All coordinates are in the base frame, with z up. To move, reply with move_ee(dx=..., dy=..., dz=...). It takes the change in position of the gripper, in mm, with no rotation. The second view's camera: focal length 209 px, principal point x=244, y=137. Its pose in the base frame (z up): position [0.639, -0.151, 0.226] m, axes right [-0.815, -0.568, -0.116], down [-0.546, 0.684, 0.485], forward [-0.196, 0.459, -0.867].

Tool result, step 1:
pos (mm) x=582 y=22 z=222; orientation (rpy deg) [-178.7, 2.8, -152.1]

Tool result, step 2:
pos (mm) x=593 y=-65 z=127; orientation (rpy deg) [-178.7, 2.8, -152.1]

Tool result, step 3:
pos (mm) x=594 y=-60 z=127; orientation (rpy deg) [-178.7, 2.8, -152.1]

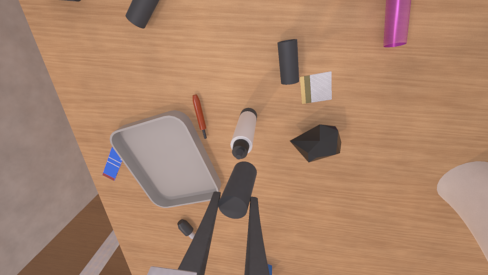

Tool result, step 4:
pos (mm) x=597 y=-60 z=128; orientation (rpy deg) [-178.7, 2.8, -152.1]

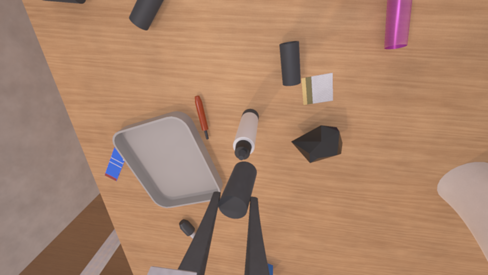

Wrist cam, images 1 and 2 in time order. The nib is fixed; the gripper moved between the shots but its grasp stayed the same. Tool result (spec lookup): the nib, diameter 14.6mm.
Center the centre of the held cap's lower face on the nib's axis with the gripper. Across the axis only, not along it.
move_ee(dx=5, dy=1, dz=0)

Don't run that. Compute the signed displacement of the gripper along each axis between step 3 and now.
x=3 y=0 z=1

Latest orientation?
[-178.7, 2.8, -152.1]
